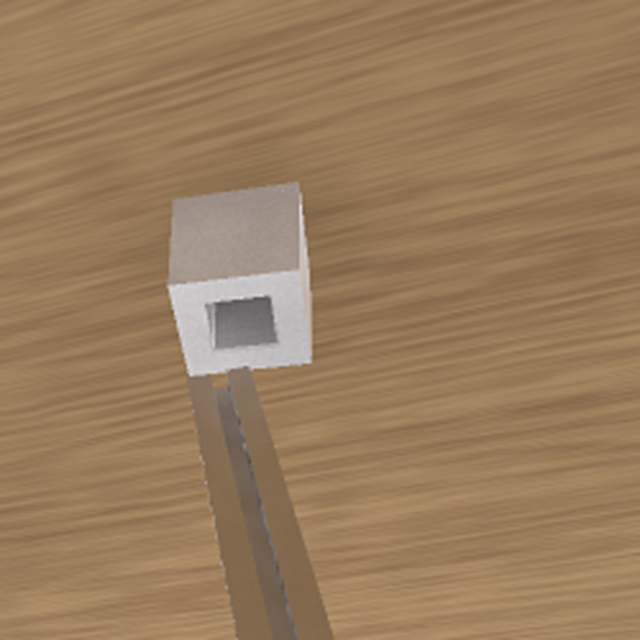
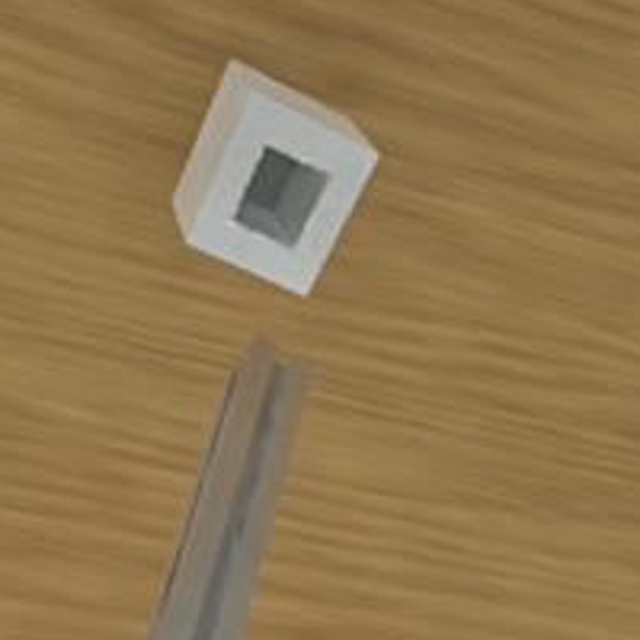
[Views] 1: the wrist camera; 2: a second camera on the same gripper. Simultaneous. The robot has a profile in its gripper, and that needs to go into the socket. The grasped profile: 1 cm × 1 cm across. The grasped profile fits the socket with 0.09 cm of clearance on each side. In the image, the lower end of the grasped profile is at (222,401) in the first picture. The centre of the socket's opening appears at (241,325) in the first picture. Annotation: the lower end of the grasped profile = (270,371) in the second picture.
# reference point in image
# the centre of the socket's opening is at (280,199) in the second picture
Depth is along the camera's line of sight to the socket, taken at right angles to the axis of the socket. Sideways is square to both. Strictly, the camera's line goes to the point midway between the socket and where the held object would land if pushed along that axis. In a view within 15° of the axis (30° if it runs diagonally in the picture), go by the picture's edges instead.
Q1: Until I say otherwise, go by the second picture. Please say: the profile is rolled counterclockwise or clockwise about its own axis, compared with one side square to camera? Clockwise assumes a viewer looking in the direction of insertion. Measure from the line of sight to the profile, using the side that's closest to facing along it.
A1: clockwise
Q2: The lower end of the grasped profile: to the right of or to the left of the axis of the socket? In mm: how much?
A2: 12.3 mm left
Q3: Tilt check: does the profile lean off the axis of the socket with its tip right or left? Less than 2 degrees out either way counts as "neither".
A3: right
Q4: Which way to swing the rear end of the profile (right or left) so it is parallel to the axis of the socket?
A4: right
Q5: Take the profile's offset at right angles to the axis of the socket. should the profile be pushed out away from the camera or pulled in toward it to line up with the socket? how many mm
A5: pulled in toward the camera, 9.3 mm
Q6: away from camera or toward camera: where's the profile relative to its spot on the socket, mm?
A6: away from camera, 9.3 mm
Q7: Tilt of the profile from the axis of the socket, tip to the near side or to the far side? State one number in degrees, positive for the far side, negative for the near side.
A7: -7
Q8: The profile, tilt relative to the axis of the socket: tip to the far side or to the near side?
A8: near side
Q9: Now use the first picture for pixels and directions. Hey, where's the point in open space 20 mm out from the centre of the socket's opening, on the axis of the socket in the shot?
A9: (239,408)
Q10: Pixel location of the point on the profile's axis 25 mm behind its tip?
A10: (238,464)
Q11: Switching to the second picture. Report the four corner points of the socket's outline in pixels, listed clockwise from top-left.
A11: (266,145), (330,176), (293,250), (231,221)
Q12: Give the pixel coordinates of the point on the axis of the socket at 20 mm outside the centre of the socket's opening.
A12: (304,240)
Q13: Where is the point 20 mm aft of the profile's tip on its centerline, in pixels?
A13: (241,469)
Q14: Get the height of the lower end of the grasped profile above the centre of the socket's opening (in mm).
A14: 32.0
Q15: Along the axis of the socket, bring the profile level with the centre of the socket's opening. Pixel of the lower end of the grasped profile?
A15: (238,293)
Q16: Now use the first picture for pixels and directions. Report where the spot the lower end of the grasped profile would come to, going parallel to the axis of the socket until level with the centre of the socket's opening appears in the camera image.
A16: (227,261)
